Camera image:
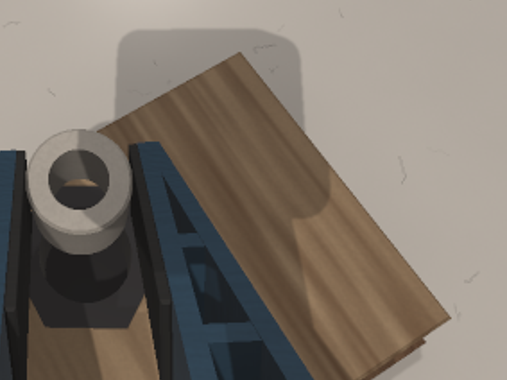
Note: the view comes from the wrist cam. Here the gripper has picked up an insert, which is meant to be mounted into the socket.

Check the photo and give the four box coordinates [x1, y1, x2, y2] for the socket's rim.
[39, 207, 131, 302]
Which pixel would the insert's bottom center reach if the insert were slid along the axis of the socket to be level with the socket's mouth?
[81, 220]
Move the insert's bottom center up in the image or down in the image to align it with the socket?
Down
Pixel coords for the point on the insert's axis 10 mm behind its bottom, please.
[79, 193]
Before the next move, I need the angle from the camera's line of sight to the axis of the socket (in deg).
10
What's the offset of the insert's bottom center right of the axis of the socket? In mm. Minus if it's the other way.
-0.5
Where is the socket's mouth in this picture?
[85, 253]
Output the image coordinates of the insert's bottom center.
[80, 205]
